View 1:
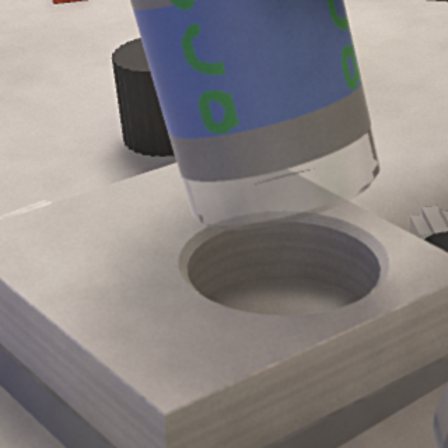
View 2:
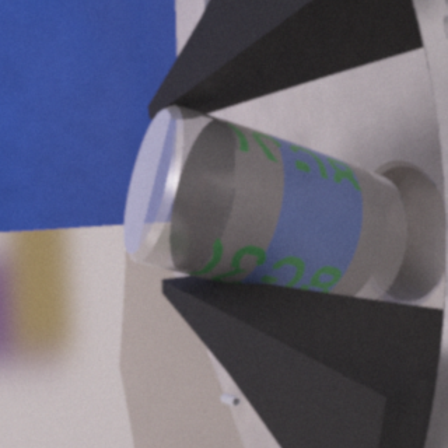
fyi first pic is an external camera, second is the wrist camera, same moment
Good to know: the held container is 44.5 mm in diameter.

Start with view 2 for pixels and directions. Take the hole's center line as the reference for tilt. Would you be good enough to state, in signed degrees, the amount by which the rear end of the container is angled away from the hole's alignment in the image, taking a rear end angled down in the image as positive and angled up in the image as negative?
-18°

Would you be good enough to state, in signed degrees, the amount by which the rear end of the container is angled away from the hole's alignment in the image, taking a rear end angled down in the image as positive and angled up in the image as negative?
-18°

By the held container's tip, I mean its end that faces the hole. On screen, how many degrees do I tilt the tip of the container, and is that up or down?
18°, up

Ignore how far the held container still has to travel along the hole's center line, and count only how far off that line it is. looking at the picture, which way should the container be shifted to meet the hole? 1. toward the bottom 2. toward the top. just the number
2

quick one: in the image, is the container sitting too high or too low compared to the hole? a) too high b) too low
b
